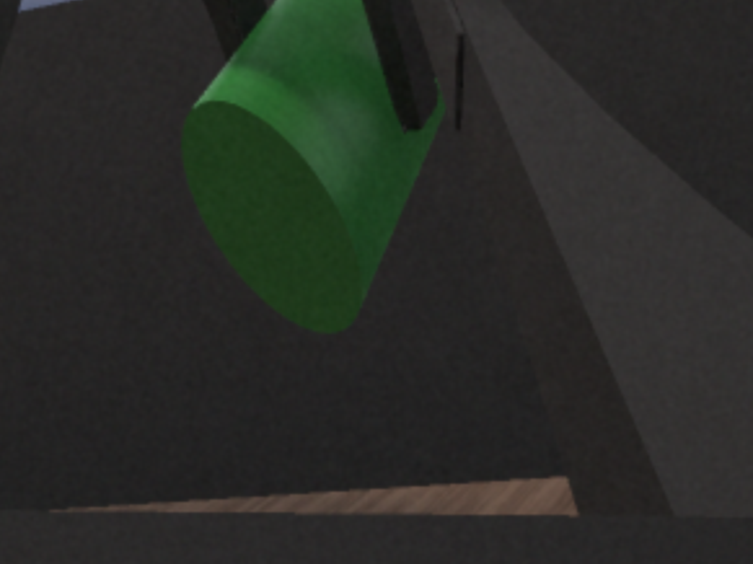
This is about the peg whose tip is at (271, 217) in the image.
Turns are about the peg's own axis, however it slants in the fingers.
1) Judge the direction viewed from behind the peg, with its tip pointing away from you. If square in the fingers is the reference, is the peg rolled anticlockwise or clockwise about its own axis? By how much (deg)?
Clockwise, 16.0°
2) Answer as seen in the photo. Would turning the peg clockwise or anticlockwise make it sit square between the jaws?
Clockwise
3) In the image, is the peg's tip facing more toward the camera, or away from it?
Toward
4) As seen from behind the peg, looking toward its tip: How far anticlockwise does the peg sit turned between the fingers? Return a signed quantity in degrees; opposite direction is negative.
-16.0
